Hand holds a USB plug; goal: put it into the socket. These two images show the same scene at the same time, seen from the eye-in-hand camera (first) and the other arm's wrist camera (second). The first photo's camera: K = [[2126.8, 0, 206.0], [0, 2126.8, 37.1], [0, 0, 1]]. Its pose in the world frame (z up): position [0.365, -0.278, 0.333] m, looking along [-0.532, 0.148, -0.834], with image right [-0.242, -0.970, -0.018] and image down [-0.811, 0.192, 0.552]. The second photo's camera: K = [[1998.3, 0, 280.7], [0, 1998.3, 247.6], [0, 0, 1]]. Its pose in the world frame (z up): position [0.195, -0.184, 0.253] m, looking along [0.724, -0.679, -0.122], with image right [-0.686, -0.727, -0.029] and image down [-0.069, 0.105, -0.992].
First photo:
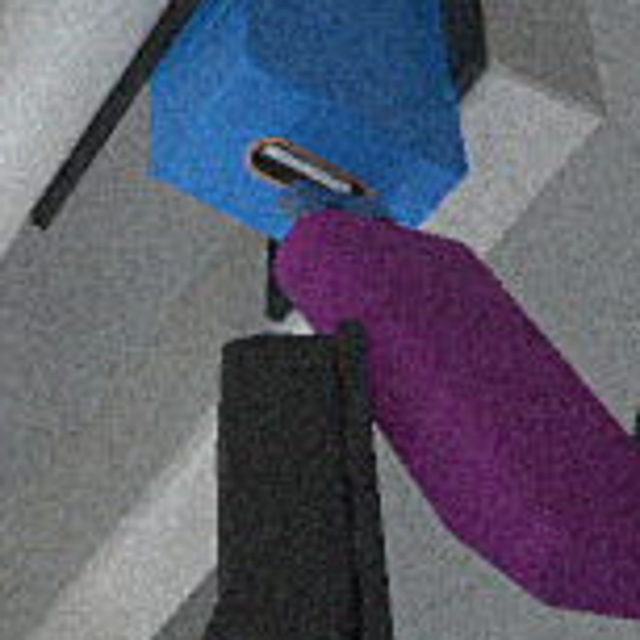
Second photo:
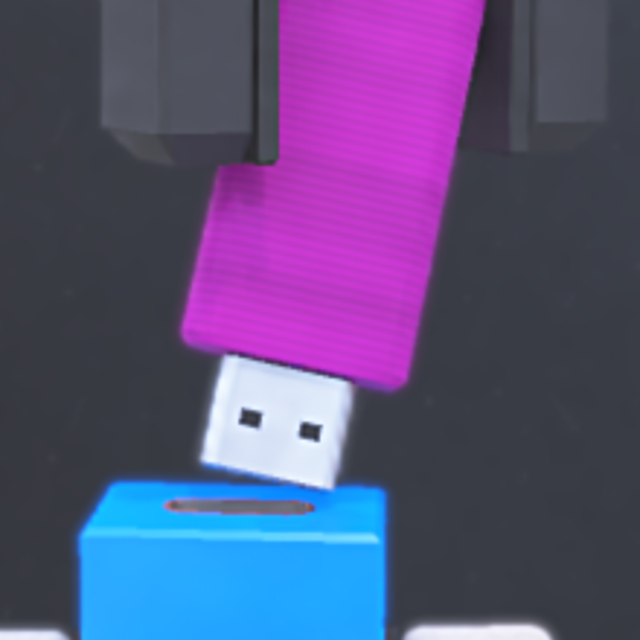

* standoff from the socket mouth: 2 mm
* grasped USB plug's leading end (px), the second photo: (266, 480)

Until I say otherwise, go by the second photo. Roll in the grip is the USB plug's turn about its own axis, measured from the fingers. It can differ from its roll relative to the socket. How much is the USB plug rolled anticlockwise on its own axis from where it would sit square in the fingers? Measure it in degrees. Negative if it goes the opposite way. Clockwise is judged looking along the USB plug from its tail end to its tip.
-23
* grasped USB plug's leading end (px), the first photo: (331, 205)
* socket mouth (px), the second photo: (239, 507)
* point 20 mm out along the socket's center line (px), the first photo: (325, 397)
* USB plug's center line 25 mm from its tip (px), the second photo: (353, 84)

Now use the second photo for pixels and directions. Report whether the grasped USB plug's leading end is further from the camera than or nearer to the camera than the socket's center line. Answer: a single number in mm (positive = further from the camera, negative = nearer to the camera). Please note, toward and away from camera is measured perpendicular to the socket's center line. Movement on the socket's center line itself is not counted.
0
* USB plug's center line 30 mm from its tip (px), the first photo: (545, 486)

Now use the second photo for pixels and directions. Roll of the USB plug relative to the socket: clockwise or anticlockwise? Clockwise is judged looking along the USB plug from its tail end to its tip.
anticlockwise
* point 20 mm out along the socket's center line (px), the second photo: (239, 177)
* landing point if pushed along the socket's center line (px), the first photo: (329, 188)
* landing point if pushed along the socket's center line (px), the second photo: (266, 507)
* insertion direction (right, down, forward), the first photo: [-0.01, -0.57, 0.82]
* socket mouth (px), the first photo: (308, 177)

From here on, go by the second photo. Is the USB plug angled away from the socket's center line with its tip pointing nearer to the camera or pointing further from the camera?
nearer

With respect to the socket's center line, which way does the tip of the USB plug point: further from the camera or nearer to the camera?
nearer
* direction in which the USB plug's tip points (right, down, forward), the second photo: [-0.21, 0.97, -0.15]
